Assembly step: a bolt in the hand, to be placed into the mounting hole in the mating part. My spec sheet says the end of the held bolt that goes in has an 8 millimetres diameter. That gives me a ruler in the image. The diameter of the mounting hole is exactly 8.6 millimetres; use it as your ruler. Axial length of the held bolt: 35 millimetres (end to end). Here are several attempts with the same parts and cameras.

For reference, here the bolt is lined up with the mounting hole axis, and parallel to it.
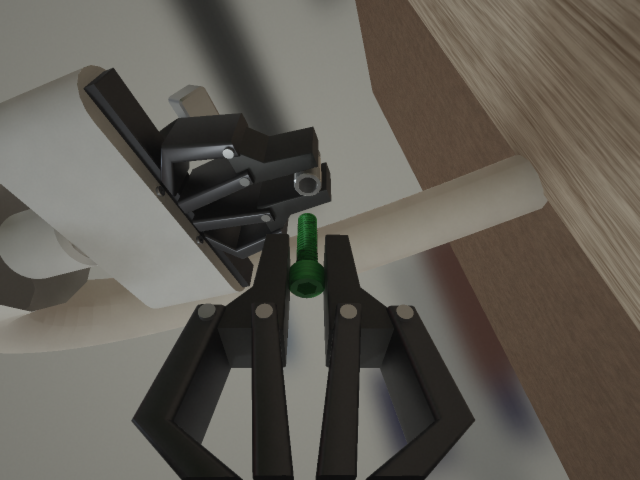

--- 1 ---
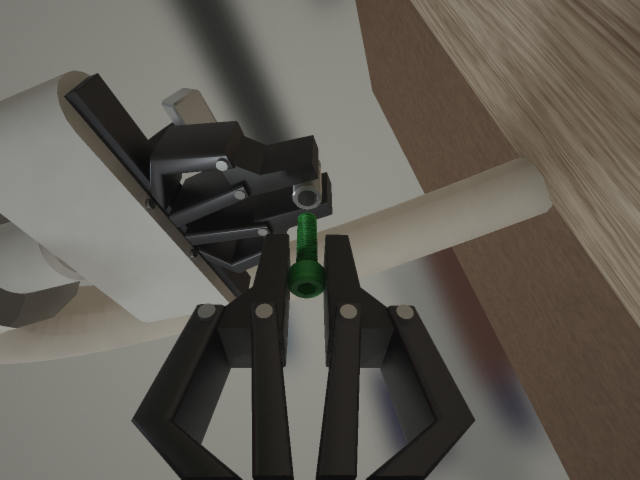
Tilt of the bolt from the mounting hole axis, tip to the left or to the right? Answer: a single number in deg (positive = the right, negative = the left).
0

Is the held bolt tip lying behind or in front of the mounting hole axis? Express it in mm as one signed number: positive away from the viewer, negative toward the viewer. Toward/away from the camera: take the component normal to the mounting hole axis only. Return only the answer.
1.7

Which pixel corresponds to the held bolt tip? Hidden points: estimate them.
[307, 219]

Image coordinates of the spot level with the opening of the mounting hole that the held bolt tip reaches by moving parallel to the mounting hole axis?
[307, 201]

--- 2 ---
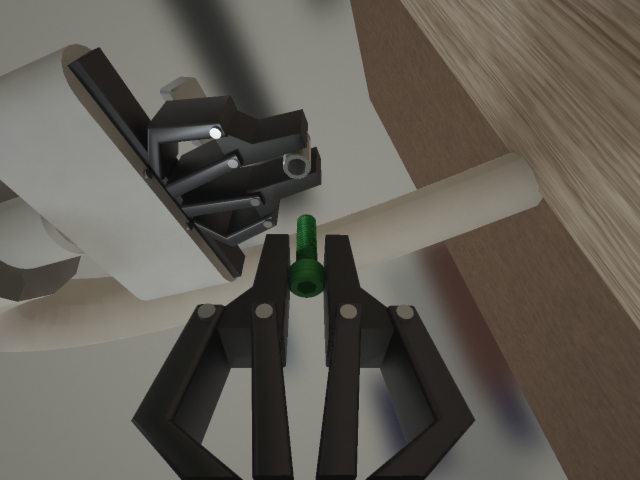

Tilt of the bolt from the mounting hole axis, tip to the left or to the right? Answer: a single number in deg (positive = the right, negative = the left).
0

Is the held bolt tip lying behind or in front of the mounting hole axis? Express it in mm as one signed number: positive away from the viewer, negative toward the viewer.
7.9

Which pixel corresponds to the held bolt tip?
[306, 221]

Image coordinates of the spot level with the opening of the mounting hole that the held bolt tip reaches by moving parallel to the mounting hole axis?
[306, 182]

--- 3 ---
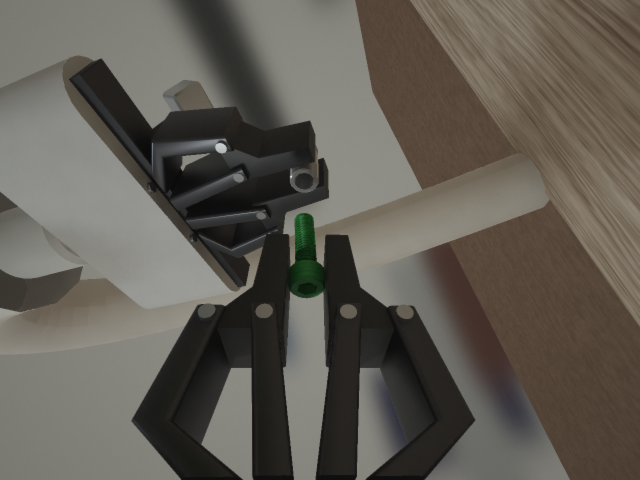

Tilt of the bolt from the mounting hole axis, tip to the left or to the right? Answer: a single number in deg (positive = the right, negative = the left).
-3

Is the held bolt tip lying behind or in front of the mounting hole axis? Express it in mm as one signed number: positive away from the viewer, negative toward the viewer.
4.5

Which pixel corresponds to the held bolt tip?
[304, 219]

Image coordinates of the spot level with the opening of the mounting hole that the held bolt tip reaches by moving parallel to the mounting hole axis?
[304, 189]

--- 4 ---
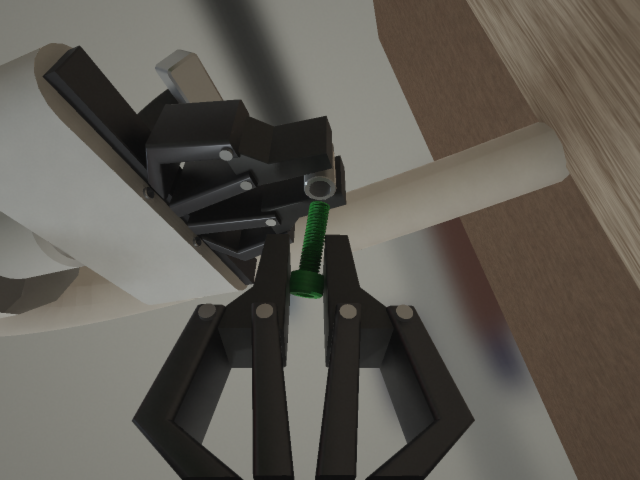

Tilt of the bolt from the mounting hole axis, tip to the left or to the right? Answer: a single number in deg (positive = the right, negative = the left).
10

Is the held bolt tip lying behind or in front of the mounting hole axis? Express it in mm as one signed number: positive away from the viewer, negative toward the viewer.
2.1

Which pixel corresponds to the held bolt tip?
[319, 205]

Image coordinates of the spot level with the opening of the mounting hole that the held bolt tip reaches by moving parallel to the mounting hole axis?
[319, 193]

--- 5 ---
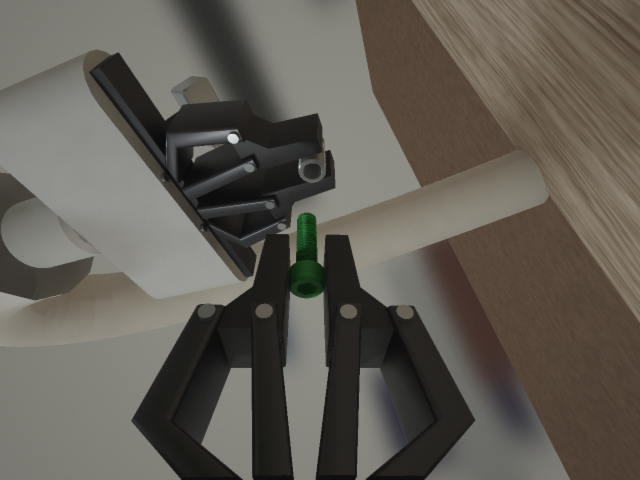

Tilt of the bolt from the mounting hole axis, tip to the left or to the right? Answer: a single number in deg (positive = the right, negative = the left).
-1

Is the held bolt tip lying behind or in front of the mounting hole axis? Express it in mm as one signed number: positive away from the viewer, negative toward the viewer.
4.1

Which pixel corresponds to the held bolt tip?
[306, 219]

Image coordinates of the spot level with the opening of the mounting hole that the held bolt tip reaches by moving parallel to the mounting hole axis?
[307, 179]

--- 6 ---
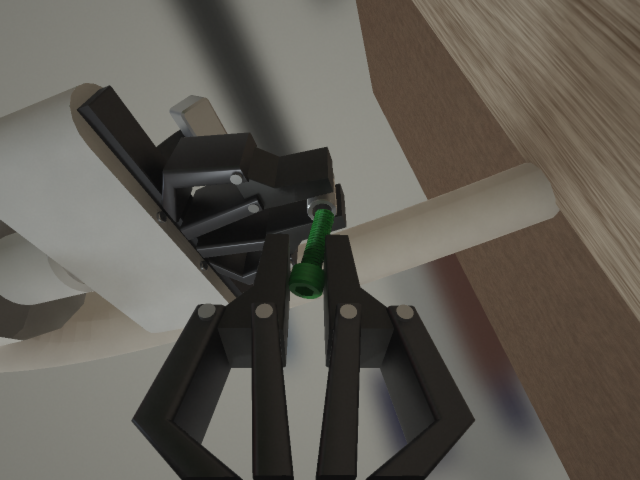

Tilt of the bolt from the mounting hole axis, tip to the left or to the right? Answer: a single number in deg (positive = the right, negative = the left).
14

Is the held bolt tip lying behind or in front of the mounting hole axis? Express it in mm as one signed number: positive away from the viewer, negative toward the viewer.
-3.2

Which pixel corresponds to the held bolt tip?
[325, 215]

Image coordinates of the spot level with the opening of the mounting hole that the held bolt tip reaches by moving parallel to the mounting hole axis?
[324, 205]

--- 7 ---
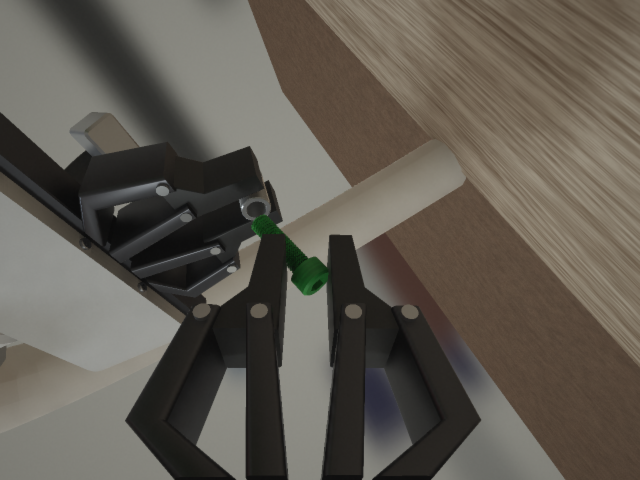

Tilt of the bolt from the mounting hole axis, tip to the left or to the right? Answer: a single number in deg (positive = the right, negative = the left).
-25

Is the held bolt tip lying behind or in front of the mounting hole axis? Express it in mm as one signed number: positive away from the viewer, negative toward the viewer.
-4.6

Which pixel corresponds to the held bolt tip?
[259, 222]

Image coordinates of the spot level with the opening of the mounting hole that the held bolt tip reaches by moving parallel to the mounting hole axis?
[254, 201]
